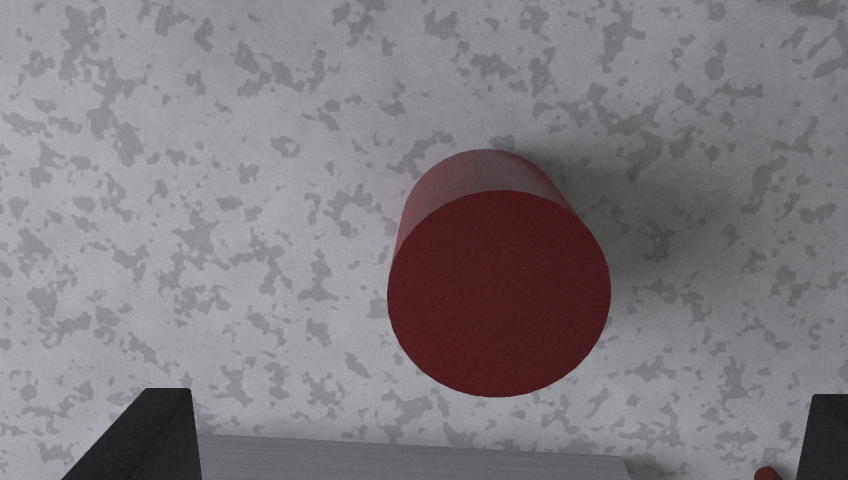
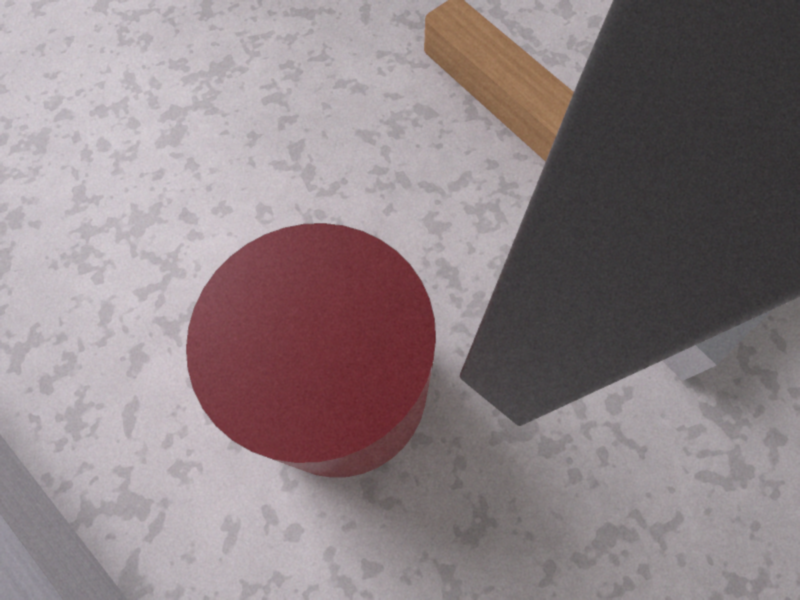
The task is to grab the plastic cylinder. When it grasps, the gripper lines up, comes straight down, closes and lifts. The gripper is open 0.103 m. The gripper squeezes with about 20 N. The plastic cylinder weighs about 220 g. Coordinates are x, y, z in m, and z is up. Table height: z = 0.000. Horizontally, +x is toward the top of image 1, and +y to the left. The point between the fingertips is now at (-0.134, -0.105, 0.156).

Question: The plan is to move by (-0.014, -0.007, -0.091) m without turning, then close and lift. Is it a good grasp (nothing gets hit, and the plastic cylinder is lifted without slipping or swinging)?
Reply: Yes

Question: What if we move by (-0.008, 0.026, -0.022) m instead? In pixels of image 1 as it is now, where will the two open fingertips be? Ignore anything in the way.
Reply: (118, 416) and (611, 421)

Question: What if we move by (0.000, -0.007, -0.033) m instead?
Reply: (282, 357) and (753, 361)

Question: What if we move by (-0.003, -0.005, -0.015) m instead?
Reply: (249, 414) and (783, 419)
